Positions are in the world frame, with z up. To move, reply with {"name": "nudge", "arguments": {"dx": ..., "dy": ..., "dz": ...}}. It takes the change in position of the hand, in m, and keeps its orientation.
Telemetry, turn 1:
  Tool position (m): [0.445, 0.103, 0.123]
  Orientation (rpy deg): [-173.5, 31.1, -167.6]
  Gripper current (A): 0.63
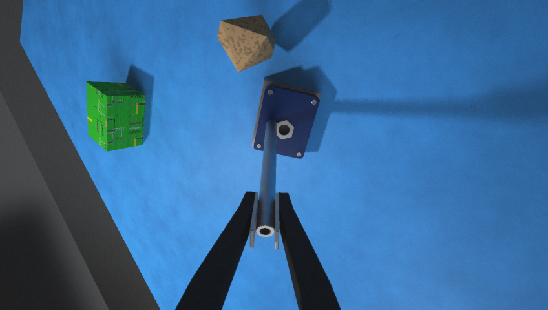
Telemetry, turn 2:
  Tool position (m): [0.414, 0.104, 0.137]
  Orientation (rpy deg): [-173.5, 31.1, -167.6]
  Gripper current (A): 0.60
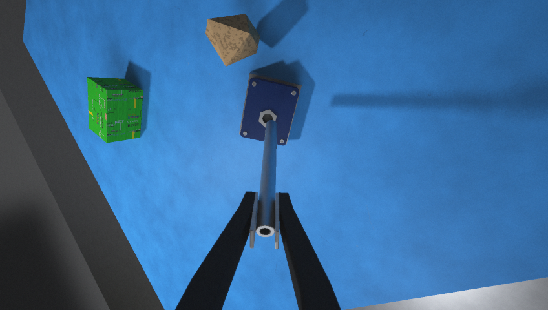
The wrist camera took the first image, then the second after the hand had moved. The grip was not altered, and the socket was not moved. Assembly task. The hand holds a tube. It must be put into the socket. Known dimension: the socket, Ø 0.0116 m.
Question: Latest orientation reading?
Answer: [-173.5, 31.1, -167.6]
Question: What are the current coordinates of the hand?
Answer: [0.414, 0.104, 0.137]
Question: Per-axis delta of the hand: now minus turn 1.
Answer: [-0.031, 0.001, 0.014]
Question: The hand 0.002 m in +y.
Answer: {"name": "nudge", "arguments": {"dx": 0.000, "dy": 0.002, "dz": 0.000}}
